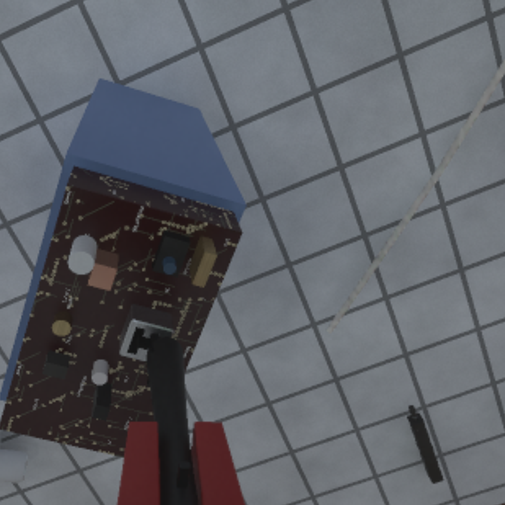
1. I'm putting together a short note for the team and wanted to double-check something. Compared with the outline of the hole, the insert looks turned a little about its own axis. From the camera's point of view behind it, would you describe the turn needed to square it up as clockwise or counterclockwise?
Clockwise

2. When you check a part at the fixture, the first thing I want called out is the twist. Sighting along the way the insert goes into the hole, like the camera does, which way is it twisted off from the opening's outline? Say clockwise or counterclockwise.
counterclockwise

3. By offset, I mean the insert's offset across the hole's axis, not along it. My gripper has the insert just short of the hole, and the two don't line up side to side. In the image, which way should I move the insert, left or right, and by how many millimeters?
Left, 4 mm
